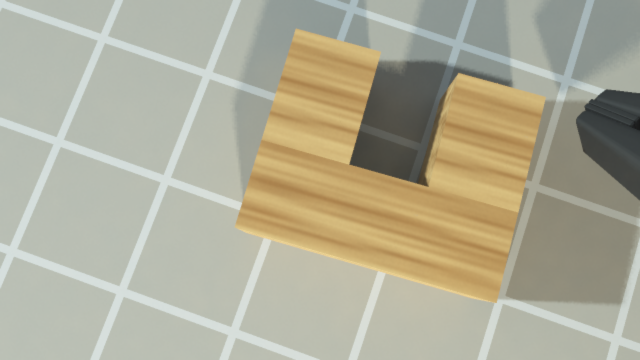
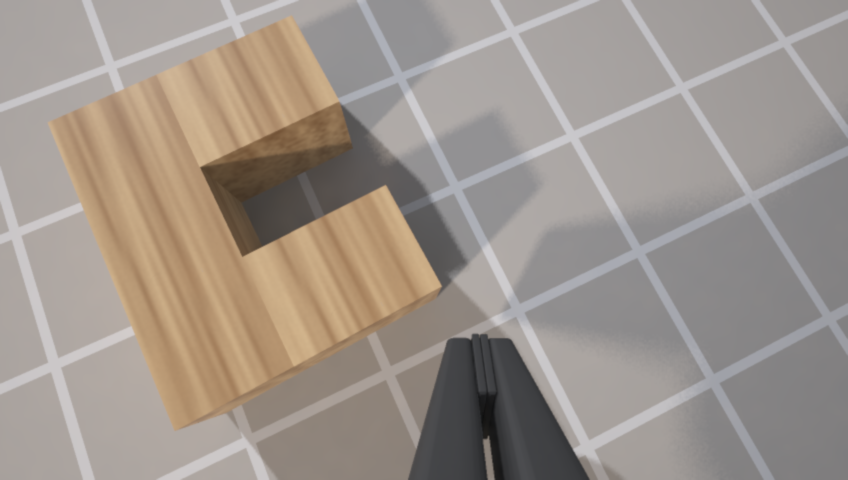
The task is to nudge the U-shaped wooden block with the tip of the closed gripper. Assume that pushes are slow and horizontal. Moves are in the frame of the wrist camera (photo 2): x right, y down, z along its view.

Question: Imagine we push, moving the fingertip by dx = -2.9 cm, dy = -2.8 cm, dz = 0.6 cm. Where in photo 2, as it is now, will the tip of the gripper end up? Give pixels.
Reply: (351, 231)

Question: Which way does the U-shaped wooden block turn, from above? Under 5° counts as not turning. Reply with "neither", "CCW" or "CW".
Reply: CCW
